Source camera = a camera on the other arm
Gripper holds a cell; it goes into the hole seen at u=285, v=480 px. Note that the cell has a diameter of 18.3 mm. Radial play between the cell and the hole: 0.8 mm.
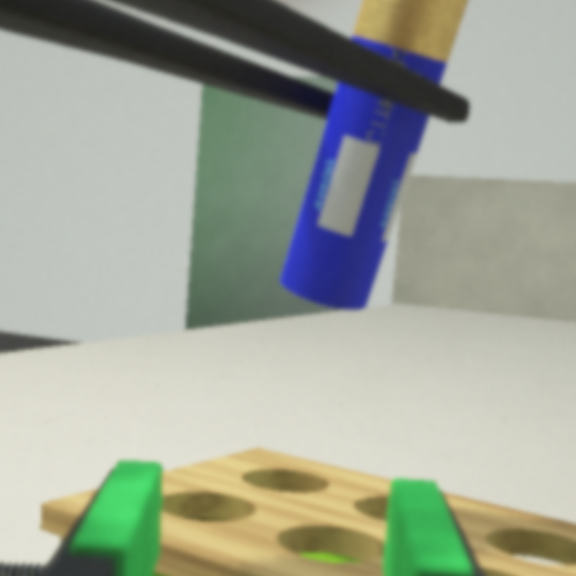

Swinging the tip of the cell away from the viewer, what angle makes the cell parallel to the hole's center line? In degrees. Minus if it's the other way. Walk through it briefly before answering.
If it were straight, the cell would be seen about 87° from end-on
It's seen about 75° from end-on
Its back end leans 87 - 75 = 12° toward the viewer, so its tip points away from the viewer
Answer: -12
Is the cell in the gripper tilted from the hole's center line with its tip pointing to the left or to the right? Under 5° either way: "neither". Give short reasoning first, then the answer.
Tip at (323, 293)
50 mm back along its center line: (401, 42)
If it were straight, that would be at (345, 39)
The difference has a component of 54.4 px to the right
At about 5.29 px/mm, that's 54.4 / 5.29 = 10.3 mm
Its back end leans asin(10.3 / 50) = 12° that way, so its tip points to the left
Answer: Left
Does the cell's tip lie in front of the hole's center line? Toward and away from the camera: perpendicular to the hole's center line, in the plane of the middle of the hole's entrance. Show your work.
Tip at (323, 293), hole at (285, 480)
Gap along the axis ≈ 43.2 mm
Pushed straight in, it lands at (304, 501)
Its miss has a component of 19.5 px toward the viewer
Scale that way ≈ 1.28 px/mm
Offset = 19.5 / 1.28 = 15.2 mm
Answer: Yes
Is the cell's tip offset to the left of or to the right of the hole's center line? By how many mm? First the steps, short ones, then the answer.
Tip at (323, 293), hole at (285, 480)
Gap along the axis ≈ 43.2 mm
Pushed straight in, it lands at (304, 501)
Its miss has a component of 21.0 px to the right
Scale that way ≈ 4.65 px/mm
Offset = 21.0 / 4.65 = 4.5 mm
Answer: 4.5 mm right
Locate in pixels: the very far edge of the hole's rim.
(287, 469)
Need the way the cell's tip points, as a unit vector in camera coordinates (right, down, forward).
[-0.27, 0.91, 0.32]
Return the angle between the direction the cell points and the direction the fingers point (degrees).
85
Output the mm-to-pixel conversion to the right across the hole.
4.5
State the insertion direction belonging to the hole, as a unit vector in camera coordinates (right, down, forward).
[-0.08, 0.99, 0.11]
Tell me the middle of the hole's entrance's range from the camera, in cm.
20.4 cm
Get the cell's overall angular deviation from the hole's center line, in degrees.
17
